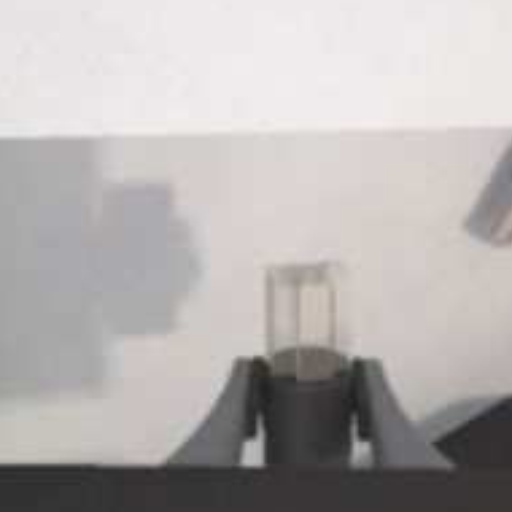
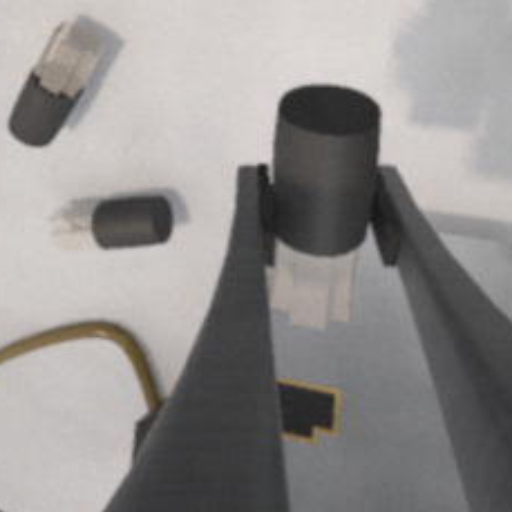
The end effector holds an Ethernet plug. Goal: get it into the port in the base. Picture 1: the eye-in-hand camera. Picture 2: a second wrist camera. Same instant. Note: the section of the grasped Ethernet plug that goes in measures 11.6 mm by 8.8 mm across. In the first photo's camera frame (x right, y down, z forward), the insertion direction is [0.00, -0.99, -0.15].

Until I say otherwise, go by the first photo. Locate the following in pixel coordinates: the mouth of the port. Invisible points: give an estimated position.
(308, 88)
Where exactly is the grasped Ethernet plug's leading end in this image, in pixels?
(307, 268)
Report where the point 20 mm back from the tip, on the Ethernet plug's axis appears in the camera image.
(307, 395)
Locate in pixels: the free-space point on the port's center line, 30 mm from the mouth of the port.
(307, 291)
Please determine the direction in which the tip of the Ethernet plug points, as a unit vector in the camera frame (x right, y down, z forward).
[0.00, -0.99, -0.15]
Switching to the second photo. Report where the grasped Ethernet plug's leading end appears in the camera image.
(310, 298)
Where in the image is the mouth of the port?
(300, 404)
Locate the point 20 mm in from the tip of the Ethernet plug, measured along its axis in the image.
(320, 196)
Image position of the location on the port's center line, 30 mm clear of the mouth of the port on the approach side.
(312, 282)
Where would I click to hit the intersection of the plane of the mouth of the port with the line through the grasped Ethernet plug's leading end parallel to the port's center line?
(300, 404)
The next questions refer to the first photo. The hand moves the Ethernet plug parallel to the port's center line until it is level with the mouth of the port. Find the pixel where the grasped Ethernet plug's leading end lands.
(308, 88)
